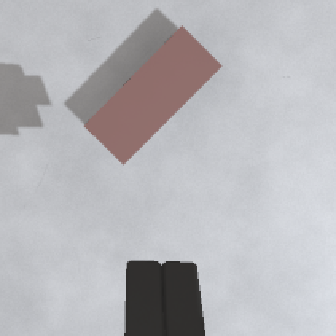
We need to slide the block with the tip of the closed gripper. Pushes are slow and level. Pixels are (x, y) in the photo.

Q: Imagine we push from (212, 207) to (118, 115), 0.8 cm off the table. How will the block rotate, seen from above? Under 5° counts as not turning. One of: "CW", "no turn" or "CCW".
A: CW
